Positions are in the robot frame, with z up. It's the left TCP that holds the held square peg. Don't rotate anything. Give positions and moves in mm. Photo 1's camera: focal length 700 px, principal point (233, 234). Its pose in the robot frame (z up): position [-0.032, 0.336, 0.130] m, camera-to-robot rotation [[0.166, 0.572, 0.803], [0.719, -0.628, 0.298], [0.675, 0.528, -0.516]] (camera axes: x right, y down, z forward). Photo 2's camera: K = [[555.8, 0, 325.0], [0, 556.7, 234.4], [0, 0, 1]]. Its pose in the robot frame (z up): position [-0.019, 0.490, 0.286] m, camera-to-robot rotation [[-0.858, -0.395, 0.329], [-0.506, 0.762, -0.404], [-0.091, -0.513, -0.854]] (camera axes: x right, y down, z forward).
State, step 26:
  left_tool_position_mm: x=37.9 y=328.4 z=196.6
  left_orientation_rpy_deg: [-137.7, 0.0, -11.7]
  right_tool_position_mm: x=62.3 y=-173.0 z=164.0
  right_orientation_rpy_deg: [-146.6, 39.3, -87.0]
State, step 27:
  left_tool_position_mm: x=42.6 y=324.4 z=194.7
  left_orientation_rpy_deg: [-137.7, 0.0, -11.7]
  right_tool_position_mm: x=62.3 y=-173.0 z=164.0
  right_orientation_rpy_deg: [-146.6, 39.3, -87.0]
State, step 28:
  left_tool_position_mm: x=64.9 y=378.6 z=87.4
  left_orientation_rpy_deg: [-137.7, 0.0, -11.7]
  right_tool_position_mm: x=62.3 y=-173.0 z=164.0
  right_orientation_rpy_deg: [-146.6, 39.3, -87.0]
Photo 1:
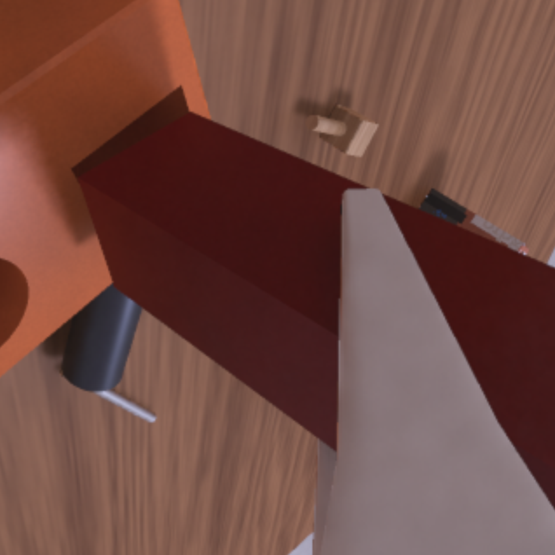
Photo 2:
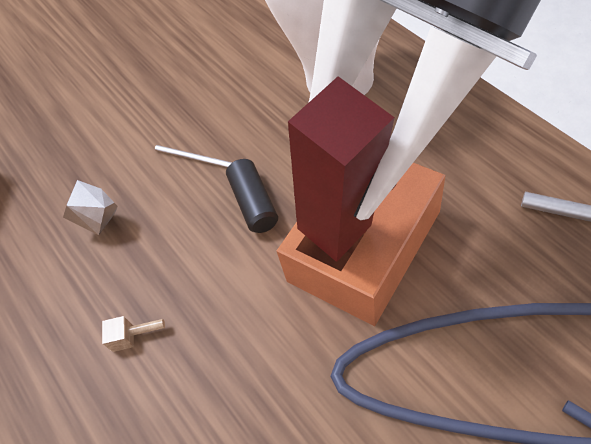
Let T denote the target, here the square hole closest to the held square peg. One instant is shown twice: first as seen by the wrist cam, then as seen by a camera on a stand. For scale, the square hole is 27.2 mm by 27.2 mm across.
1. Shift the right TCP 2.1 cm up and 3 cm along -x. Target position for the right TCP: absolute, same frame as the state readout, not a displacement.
x=32.3 y=-173.0 z=185.0
